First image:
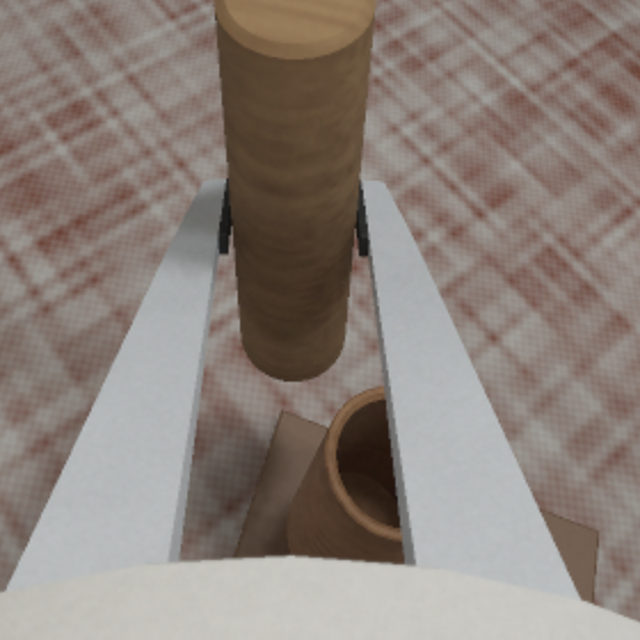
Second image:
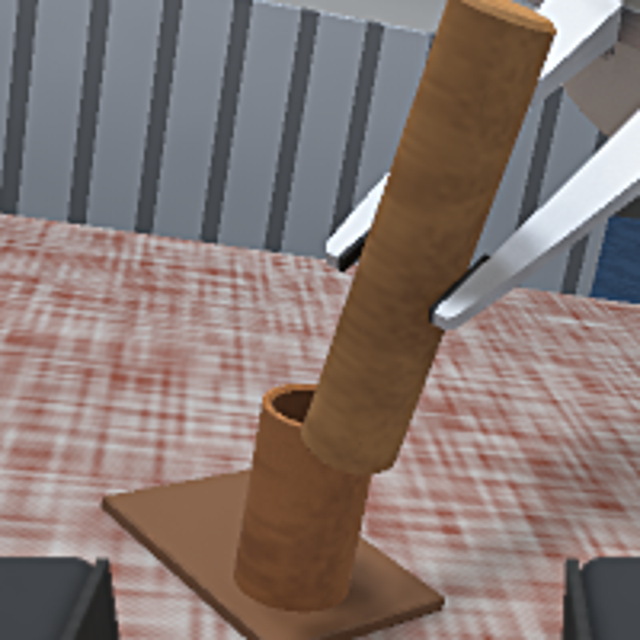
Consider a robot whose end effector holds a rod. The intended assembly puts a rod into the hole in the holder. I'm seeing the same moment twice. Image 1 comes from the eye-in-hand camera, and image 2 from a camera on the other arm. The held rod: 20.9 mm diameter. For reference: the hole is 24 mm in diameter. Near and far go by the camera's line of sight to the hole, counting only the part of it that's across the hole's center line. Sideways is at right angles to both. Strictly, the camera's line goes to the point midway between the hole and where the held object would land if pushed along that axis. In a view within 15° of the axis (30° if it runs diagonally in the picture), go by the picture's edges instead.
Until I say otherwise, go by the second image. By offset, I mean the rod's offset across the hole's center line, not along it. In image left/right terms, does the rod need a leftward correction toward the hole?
Yes

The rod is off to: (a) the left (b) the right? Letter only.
b

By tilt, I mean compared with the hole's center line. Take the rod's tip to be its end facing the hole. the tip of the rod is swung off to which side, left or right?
left

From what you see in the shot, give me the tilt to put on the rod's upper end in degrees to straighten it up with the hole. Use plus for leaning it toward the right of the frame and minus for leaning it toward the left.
-8°

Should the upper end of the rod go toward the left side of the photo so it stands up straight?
Yes

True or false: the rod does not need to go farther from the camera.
False

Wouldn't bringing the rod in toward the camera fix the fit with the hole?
No

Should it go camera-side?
No.

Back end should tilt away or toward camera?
away
